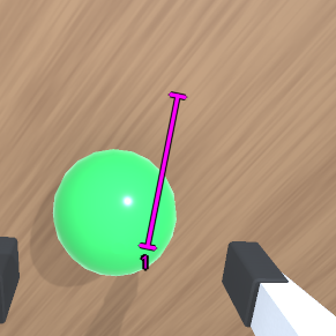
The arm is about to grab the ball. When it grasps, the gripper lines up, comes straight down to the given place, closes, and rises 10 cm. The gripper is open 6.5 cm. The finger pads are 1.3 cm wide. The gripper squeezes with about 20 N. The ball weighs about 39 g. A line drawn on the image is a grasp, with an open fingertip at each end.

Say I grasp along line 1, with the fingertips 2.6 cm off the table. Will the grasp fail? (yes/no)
yes
